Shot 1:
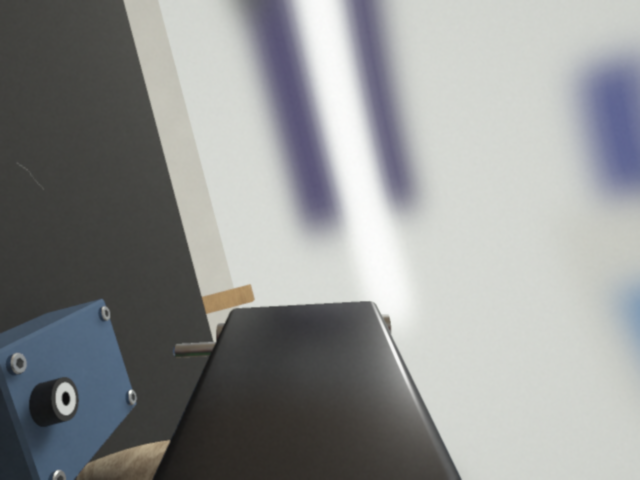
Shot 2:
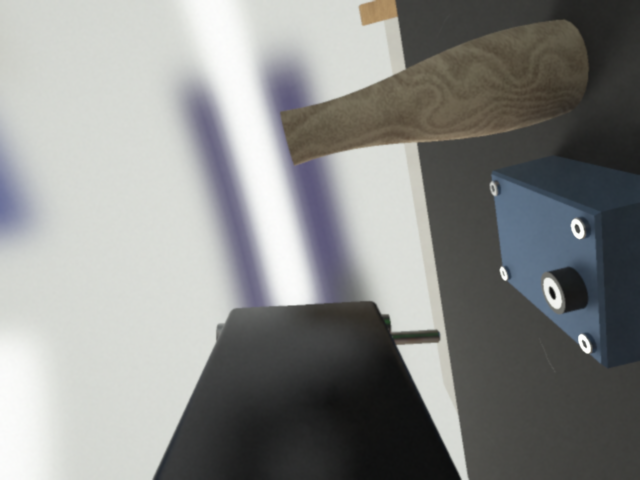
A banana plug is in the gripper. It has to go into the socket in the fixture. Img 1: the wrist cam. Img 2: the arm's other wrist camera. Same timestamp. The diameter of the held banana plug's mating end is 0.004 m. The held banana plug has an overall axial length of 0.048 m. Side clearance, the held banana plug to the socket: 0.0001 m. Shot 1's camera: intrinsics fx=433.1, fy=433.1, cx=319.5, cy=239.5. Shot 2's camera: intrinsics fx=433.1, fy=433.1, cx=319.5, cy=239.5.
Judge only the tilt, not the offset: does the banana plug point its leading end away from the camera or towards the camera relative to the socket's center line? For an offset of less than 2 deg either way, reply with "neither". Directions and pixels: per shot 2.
Away

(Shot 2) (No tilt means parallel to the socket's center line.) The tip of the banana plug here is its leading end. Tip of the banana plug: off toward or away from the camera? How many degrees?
Away, 6°

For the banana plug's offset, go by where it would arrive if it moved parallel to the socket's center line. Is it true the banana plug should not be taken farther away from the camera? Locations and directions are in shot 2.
Yes

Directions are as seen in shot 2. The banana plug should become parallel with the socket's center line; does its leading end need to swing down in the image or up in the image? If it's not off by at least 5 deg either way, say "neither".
Up

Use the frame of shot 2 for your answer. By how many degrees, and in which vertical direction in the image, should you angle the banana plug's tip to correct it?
10° up
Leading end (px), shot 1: [174, 351]
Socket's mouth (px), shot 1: [65, 398]
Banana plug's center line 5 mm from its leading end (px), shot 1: [191, 350]
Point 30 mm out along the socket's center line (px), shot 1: [164, 372]
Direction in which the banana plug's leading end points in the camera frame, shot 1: [-1.00, 0.05, -0.03]
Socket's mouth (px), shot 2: [552, 293]
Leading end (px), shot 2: [439, 335]
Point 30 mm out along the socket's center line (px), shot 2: [451, 317]
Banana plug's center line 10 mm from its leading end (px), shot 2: [406, 337]
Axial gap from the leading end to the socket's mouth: 34.6 mm
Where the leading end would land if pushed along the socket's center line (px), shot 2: [553, 308]
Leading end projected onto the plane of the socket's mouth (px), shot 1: [60, 381]
